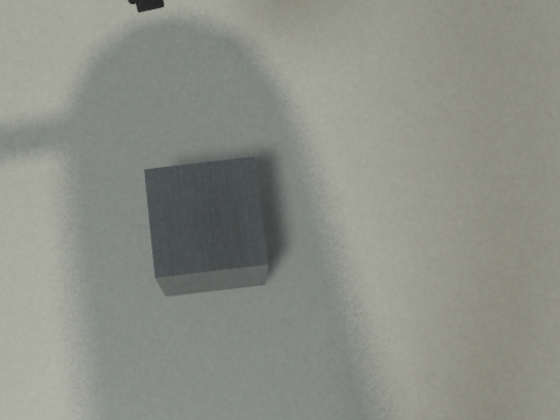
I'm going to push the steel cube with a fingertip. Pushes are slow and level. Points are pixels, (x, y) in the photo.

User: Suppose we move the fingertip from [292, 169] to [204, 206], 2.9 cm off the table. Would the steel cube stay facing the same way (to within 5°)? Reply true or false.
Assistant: false
